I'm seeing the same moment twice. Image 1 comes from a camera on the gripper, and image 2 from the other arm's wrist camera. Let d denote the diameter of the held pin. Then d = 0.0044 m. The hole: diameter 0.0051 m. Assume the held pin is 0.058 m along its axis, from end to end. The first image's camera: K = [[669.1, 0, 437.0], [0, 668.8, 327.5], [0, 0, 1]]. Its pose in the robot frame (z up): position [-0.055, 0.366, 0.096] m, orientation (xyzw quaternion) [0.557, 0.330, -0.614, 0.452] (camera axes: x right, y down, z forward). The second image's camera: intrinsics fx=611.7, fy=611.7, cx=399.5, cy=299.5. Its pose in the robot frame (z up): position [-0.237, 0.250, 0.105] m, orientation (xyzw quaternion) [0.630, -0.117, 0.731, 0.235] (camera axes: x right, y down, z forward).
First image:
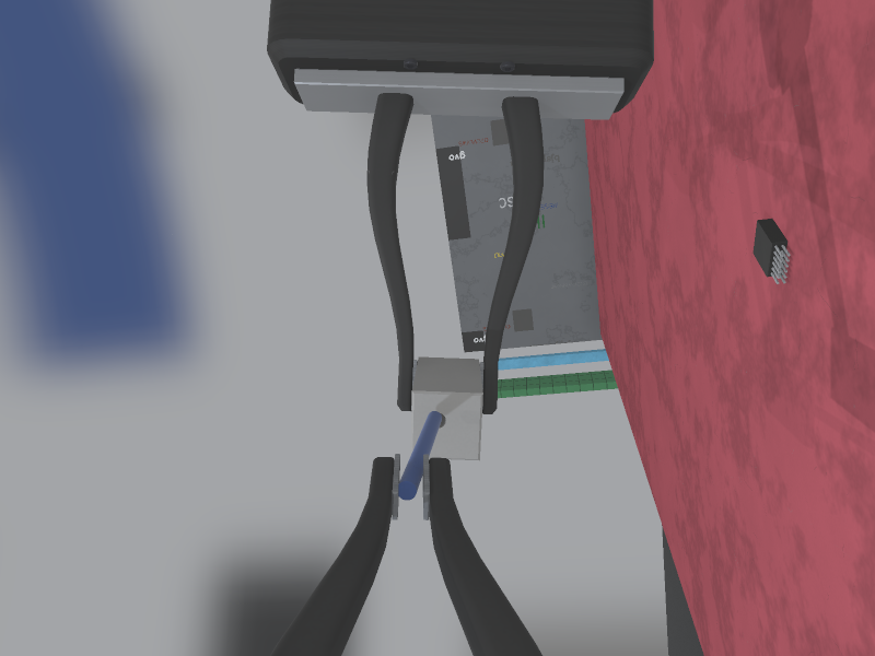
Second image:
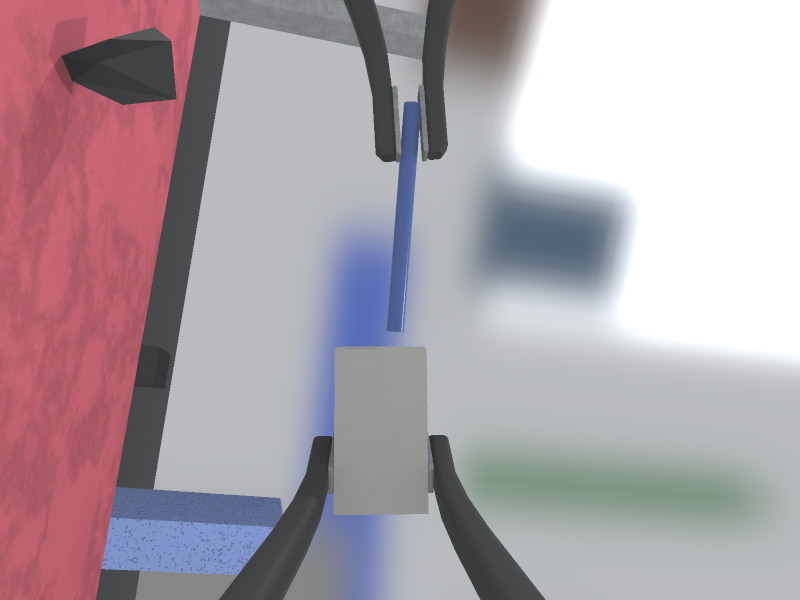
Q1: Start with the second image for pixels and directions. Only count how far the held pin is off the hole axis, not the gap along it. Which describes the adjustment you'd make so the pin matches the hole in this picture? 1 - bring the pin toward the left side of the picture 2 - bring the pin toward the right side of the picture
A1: 1
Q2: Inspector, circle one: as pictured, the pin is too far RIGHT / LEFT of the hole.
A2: Right
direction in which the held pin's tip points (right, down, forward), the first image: [0.10, -0.14, 0.98]
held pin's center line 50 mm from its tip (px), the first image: (411, 477)
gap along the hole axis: 0.4 cm
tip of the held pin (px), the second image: (395, 331)
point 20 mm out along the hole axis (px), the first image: (436, 446)
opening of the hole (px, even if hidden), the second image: (391, 347)
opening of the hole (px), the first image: (437, 420)
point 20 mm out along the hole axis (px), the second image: (391, 269)
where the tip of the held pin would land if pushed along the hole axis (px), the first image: (435, 413)
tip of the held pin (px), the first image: (434, 417)
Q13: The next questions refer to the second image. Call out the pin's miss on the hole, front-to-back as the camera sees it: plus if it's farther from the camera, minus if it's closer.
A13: -2 mm
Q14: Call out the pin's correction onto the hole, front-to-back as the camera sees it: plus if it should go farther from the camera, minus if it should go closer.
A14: +2 mm
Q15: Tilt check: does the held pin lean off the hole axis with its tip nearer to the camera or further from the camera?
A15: further
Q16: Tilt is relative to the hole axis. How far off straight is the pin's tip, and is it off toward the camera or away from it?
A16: 5°, away from the camera
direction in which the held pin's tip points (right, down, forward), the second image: [-0.08, 1.00, -0.03]
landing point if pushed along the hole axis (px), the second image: (395, 347)
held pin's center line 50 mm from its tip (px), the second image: (410, 134)
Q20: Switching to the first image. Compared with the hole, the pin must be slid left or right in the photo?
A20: Right
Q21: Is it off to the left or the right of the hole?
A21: left
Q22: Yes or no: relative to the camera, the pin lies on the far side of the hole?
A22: No
